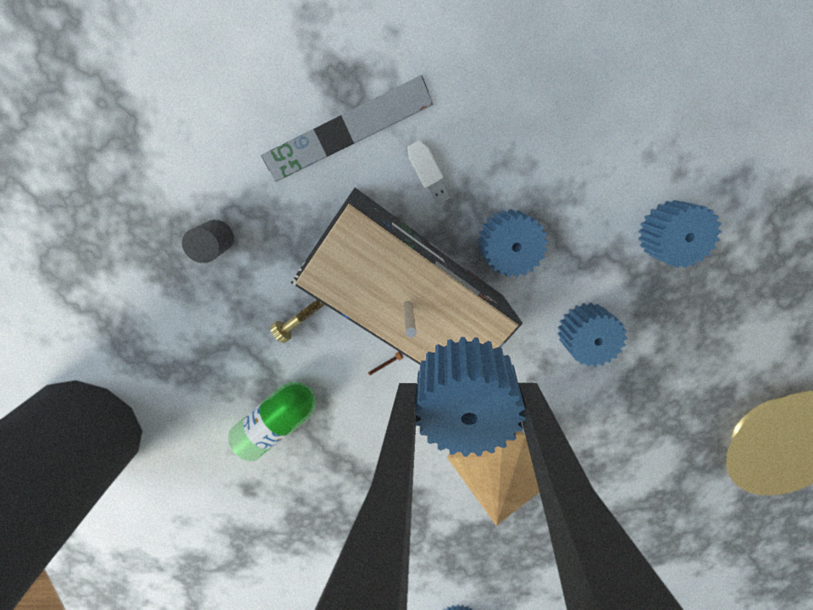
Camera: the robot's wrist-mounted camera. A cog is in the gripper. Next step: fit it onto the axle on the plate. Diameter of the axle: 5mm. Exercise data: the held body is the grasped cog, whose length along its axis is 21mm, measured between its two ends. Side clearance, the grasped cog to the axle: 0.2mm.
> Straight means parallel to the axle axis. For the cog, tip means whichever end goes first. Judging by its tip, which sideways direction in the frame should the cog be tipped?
Left
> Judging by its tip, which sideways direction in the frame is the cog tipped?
Right
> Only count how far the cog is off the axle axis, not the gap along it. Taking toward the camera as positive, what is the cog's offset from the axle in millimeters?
-4.4 mm
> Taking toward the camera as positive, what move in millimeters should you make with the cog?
4.4 mm
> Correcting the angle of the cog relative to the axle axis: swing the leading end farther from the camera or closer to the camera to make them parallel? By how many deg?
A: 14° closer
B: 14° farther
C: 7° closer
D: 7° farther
D
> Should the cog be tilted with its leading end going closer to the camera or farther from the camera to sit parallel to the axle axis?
farther
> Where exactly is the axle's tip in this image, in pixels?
(410, 332)
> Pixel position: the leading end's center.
(465, 376)
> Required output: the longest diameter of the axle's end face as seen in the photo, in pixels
11 px
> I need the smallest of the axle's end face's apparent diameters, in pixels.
10 px
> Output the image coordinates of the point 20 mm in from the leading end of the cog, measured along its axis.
(469, 416)
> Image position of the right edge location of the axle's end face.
(416, 331)
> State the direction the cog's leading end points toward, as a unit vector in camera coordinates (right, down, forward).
[0.07, -0.49, 0.87]
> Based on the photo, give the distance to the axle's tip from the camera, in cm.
19.1 cm
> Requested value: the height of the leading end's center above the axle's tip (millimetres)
37.5 mm
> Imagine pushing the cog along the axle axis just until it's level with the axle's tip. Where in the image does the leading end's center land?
(451, 333)
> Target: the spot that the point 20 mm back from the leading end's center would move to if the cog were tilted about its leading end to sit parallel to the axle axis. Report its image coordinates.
(476, 409)
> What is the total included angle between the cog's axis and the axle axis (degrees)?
10°
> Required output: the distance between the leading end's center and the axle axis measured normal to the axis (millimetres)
18.5 mm
